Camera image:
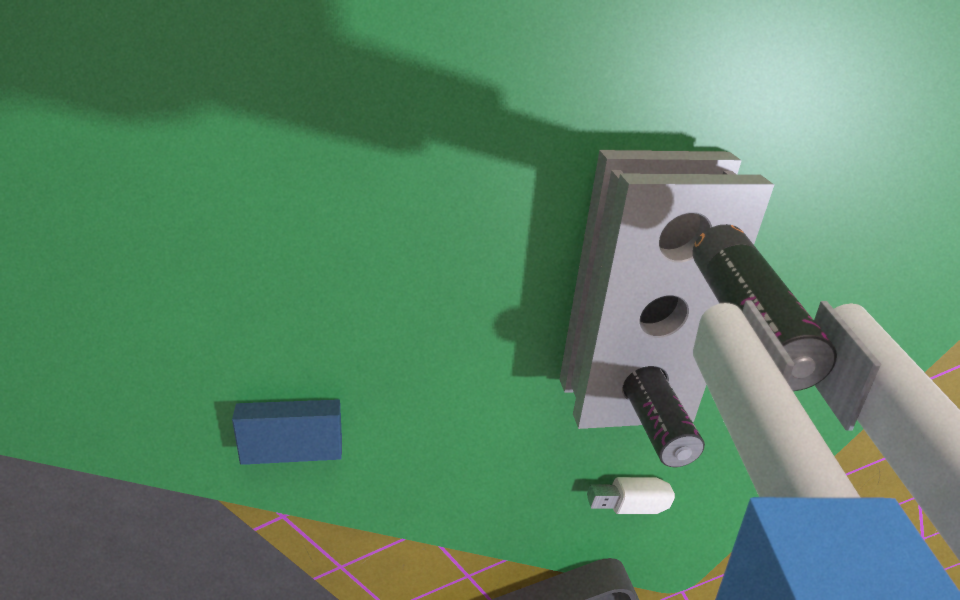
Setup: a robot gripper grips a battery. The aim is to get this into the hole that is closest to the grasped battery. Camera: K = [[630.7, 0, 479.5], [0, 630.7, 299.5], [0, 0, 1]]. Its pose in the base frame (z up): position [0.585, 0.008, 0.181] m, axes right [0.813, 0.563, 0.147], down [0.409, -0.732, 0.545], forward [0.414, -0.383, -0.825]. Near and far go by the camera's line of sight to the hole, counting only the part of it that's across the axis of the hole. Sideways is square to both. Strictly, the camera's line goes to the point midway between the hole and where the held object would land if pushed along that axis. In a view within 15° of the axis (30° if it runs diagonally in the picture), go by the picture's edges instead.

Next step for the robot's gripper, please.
Swing the battery's tail end 5° right and 7° to the far side, pivoting on its tip. Move the battery 4.8 mm left and 4.0 mm to the far side. Then slide it straight in.

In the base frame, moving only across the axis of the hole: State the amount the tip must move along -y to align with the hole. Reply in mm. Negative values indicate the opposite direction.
5.5

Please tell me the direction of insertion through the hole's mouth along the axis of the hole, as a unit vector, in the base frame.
[0.00, 0.00, -1.00]

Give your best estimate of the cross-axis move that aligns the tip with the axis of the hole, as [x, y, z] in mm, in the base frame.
[3.1, -5.5, 0.0]

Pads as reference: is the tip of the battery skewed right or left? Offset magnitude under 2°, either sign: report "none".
none

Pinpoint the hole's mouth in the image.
(685, 238)

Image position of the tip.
(719, 248)

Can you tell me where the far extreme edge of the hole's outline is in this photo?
(699, 253)

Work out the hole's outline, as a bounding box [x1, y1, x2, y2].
[659, 213, 710, 261]

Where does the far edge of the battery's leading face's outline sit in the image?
(734, 264)

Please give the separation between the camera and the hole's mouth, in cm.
19.6 cm

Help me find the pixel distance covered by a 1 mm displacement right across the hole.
3.6

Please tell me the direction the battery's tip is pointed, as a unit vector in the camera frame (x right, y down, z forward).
[0.00, -0.54, 0.84]

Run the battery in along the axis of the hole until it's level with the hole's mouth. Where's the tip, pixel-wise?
(691, 218)
